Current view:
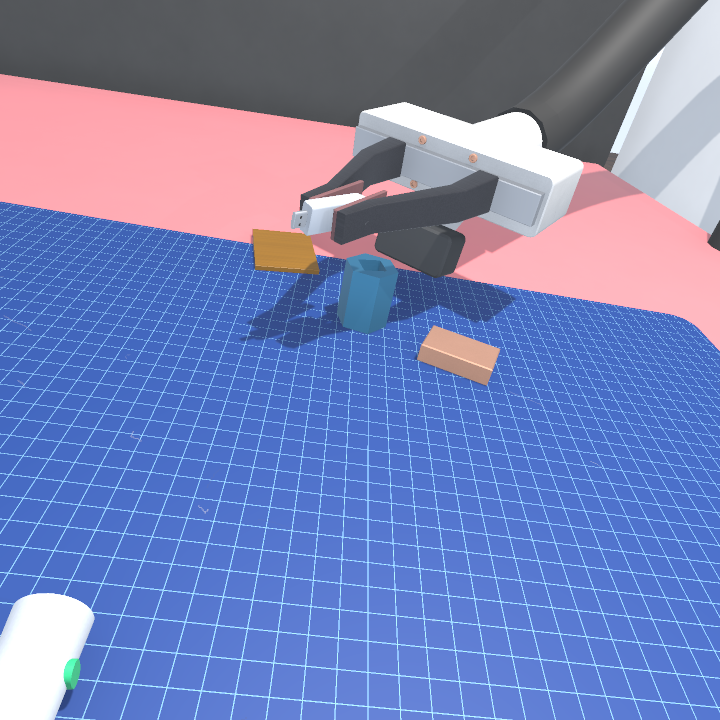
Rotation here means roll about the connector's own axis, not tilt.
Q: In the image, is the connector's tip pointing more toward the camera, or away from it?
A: Toward
